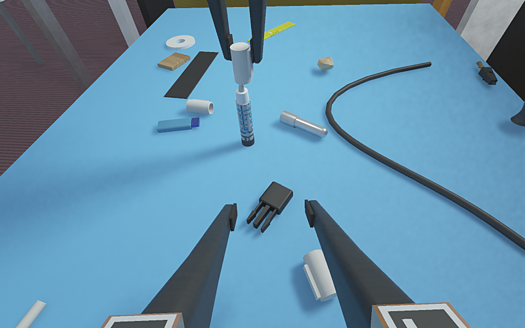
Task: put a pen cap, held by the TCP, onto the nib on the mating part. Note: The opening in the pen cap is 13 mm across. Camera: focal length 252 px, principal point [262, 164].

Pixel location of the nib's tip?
[240, 83]
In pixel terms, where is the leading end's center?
[243, 80]
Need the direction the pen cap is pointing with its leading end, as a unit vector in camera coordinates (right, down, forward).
[0.05, 0.66, 0.75]
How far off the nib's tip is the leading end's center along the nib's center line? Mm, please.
1.9 mm
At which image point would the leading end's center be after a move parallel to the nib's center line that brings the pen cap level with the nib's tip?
[243, 82]
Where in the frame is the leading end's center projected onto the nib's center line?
[240, 81]
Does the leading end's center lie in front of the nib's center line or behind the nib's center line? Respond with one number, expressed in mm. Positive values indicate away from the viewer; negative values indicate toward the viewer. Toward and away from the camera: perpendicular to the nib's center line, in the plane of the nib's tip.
2.2
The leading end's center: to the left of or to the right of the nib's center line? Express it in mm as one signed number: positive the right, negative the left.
2.7
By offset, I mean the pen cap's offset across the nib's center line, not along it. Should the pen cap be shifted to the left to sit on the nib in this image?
Yes
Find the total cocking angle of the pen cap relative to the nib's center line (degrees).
0
